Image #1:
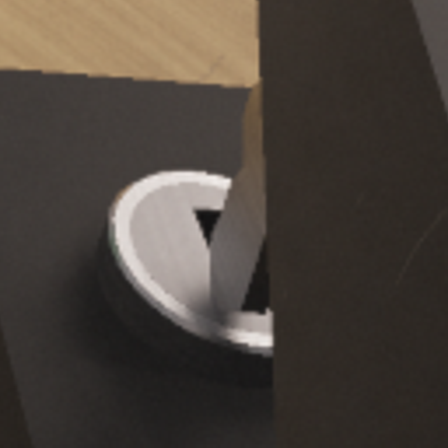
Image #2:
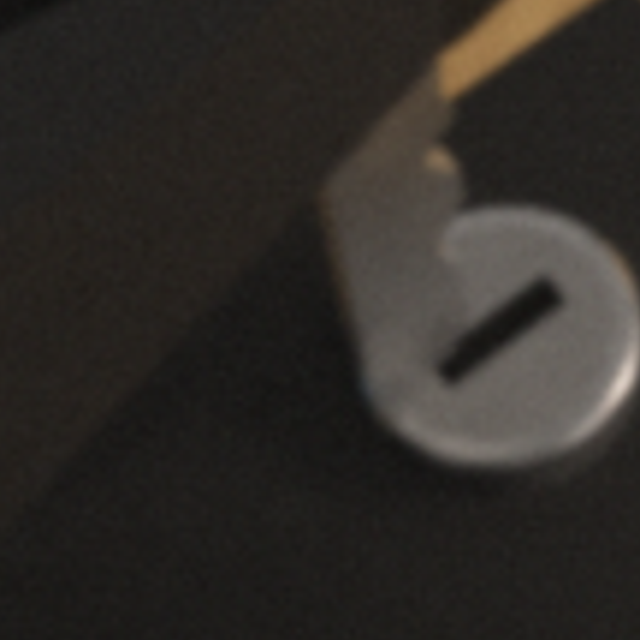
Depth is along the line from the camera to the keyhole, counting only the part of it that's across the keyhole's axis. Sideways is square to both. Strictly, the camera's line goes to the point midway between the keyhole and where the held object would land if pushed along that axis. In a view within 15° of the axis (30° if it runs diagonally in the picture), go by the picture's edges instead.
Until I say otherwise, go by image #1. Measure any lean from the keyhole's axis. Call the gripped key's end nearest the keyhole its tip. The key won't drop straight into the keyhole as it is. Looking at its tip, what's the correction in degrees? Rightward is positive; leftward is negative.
-3°
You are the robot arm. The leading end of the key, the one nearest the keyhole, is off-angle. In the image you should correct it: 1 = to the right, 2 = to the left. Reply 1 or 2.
2
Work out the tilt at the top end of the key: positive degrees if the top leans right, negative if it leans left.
-3°
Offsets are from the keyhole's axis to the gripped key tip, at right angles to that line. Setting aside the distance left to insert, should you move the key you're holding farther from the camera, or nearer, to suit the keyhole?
Farther
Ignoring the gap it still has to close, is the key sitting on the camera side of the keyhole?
Yes
